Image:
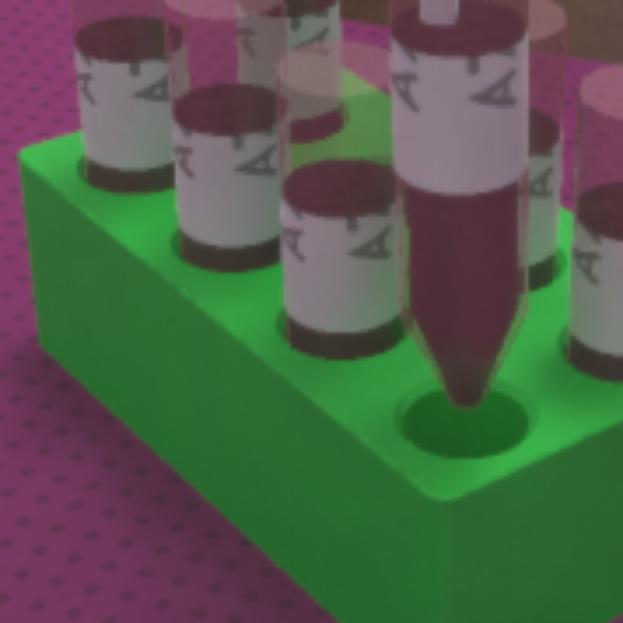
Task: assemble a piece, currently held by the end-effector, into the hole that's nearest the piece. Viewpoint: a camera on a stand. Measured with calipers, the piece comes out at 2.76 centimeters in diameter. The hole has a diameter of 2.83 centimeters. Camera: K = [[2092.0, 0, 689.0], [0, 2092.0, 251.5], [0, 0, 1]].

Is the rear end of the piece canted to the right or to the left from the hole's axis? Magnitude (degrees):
2° left

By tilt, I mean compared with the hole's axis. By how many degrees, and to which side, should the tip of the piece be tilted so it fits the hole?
2° to the left
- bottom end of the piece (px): (466, 402)
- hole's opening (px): (466, 415)
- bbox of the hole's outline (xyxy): [402, 378, 529, 453]
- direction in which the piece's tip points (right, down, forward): [-0.04, 0.86, 0.51]

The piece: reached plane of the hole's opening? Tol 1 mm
no
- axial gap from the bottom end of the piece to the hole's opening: 3.6 mm
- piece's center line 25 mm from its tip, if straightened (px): (467, 307)
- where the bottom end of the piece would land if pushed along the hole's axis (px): (466, 415)
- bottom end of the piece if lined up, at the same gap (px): (466, 402)
